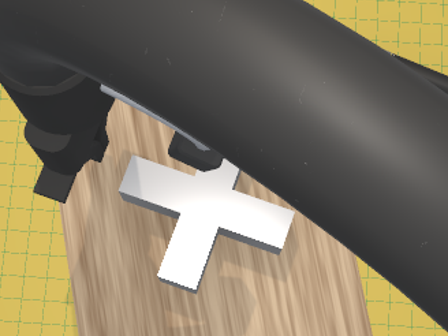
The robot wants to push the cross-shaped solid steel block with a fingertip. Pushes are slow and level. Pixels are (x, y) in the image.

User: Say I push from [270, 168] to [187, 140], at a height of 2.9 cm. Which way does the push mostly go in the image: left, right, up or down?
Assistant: left

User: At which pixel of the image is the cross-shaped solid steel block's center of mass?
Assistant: [206, 205]

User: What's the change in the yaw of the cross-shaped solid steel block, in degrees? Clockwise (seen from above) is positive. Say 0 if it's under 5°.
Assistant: -37
